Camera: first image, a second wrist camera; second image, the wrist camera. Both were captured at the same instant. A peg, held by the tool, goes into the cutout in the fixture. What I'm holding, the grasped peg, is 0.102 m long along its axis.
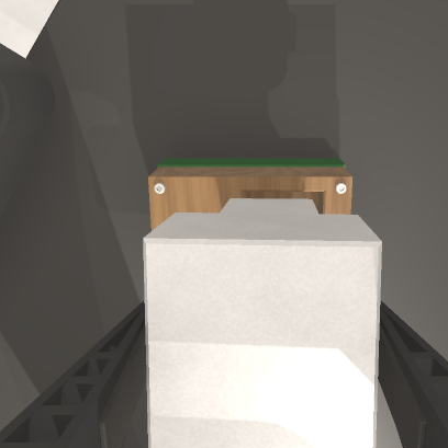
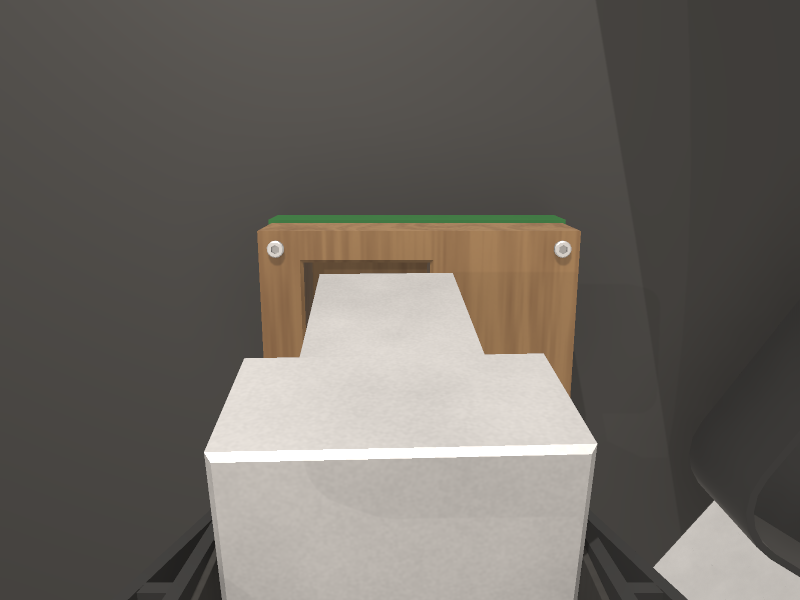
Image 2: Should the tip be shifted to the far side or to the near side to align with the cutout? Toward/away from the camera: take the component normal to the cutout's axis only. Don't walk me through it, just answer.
Far side
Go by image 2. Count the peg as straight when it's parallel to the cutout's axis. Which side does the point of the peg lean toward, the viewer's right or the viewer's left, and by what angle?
The viewer's left, 3.4°
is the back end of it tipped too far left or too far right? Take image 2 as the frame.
right
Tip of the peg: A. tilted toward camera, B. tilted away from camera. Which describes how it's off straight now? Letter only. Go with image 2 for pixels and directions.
A
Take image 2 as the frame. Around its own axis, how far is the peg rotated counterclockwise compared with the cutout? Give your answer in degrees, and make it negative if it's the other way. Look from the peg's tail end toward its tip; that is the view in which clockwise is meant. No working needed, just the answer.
0.0
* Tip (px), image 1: [270, 238]
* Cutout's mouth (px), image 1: [283, 229]
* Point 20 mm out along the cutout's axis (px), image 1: [285, 245]
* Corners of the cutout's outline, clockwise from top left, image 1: [243, 192], [323, 192], [321, 266], [244, 266]
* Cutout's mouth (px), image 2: [367, 324]
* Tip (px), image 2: [386, 334]
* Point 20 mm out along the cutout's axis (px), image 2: [363, 342]
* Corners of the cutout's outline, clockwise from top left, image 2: [303, 263], [430, 263], [428, 383], [307, 383]
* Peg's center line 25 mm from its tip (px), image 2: [389, 372]
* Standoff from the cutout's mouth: 11 mm
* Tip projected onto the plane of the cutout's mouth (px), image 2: [387, 324]
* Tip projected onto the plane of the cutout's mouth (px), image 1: [270, 229]
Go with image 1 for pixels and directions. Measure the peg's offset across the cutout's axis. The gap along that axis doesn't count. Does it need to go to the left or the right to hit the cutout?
right
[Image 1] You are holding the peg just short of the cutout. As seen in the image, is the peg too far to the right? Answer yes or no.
No
